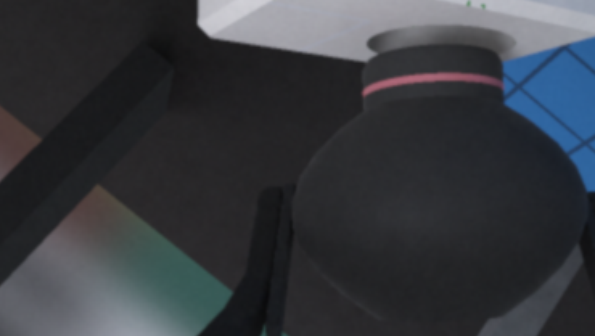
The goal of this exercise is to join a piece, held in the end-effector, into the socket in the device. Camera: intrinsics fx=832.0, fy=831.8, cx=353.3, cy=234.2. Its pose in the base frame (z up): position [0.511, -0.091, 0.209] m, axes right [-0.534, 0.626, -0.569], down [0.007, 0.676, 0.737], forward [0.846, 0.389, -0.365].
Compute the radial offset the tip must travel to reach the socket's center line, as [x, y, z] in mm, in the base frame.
[-2.1, -0.2, 0.2]
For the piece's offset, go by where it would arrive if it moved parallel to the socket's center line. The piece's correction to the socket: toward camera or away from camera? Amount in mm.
Toward camera, 2 mm.
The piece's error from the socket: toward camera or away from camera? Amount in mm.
Away from camera, 2 mm.
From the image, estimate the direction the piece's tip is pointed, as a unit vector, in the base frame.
[0.05, -0.68, -0.74]
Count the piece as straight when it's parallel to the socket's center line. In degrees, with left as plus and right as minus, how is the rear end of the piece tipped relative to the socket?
-3°
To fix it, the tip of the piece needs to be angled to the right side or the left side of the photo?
It needs to be angled to the right side.
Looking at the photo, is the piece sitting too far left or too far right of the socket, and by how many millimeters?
Too far left, 1 mm
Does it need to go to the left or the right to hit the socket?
right
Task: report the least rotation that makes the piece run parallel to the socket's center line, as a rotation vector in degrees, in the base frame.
[1, 2, -2]
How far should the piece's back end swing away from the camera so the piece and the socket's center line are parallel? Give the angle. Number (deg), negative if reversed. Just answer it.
1
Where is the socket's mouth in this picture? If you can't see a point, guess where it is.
x=440, y=44
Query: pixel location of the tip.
x=432, y=62
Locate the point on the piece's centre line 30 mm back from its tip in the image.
x=439, y=286
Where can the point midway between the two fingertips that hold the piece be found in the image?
x=434, y=198
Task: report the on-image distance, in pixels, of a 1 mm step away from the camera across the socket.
1.9
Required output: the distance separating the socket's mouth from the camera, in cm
11.3 cm
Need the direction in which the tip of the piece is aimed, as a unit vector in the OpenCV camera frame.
[-0.03, -1.00, 0.05]
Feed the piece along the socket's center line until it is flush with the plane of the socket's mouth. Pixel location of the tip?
x=432, y=48
